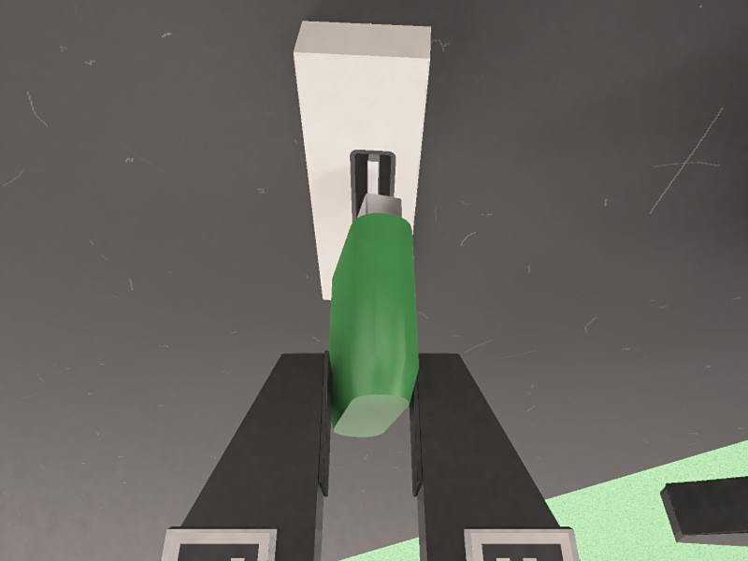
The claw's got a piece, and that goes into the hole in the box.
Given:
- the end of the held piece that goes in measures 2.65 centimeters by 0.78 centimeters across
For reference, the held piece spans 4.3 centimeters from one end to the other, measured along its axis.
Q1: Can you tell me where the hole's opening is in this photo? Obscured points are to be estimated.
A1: (372, 197)
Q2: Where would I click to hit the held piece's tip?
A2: (369, 232)
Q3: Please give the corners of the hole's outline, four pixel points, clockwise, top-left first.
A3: (354, 153), (391, 155), (387, 235), (356, 234)
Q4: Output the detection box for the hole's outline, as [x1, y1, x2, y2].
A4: [354, 153, 391, 235]
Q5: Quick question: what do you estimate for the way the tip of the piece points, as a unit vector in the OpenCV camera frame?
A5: [0.00, -0.86, 0.52]
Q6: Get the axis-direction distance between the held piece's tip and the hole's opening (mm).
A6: 11.1
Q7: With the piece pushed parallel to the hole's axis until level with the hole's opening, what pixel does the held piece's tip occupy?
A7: (372, 197)
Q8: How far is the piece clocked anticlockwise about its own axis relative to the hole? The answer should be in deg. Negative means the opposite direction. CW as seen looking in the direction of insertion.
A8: -14.0
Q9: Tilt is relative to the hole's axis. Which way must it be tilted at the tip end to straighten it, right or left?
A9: right
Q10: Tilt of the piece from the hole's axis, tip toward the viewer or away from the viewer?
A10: toward
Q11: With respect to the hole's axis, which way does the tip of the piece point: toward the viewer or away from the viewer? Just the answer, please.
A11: toward
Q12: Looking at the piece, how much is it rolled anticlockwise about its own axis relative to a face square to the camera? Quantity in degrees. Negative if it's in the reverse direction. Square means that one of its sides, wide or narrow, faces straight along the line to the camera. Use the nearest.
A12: -13.8
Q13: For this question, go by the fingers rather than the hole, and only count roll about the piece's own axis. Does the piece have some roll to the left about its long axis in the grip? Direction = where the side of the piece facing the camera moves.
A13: no
